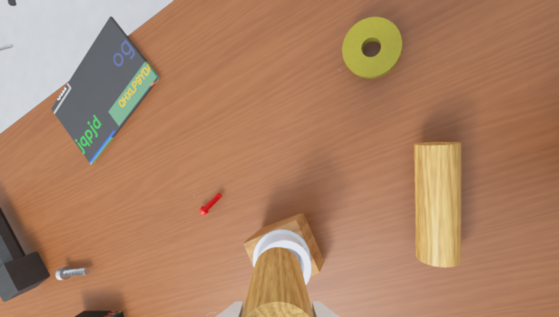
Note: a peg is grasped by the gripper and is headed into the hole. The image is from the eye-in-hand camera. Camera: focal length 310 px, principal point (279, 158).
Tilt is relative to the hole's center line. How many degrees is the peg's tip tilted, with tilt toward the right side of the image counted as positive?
3°
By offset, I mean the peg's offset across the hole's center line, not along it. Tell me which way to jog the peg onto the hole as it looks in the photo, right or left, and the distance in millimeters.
Right, 3.1 millimeters
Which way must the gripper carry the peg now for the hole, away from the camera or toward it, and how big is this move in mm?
Away from the camera, 6.8 mm.
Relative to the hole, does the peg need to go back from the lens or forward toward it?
Back from the lens, 6.8 mm.
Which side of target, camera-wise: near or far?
Near.
